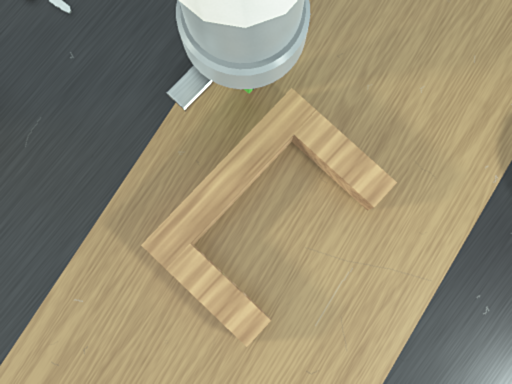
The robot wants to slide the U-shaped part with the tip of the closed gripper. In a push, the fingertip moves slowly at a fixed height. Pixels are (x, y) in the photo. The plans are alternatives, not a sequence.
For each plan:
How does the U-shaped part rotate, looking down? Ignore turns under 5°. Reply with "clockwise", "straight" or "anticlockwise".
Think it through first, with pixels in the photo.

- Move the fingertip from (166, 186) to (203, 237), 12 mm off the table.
Center of mass: (256, 202)
Looking along the push, its line passes 44 mm right of the center of mass.
Pushing on the right turns it counterclockwise.
Answer: anticlockwise

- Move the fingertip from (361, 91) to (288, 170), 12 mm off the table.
Center of mass: (256, 202)
Looking along the push, its line passes 1 mm left of the center of mass.
That leaves almost no lever to turn it.
Answer: straight

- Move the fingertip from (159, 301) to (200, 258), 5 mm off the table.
Center of mass: (256, 202)
Looking along the push, its line passes 2 mm left of the center of mass.
That leaves almost no lever to turn it.
Answer: straight

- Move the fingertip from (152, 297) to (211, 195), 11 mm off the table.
Center of mass: (256, 202)
Looking along the push, its line passes 30 mm left of the center of mass.
Pushing on the left turns it clockwise.
Answer: clockwise

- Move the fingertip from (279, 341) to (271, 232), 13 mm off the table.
Center of mass: (256, 202)
Looking along the push, its line passes 9 mm right of the center of mass.
The fingertip meets that side 74° from head-on, so it slides along it, and the force ends up near the center of mass.
Answer: straight

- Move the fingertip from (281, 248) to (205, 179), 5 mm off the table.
Center of mass: (256, 202)
Looking along the push, its line passes 12 mm left of the center of mass.
Pushing on the left turns it clockwise.
Answer: clockwise

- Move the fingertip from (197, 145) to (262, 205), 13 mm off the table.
Center of mass: (256, 202)
Looking along the push, its line passes 1 mm left of the center of mass.
That leaves almost no lever to turn it.
Answer: straight

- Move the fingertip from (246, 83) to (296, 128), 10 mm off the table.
Center of mass: (256, 202)
Looking along the push, its line passes 59 mm left of the center of mass.
Pushing on the left turns it clockwise.
Answer: clockwise
